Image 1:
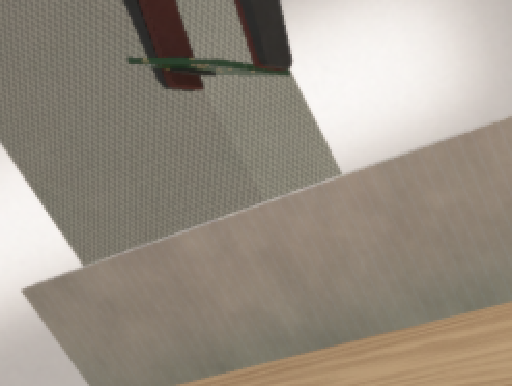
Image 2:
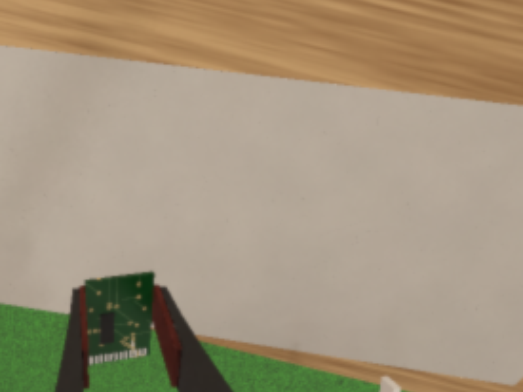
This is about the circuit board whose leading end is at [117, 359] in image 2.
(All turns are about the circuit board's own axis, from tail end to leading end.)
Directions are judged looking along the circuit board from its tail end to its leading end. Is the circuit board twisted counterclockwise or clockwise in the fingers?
Counterclockwise
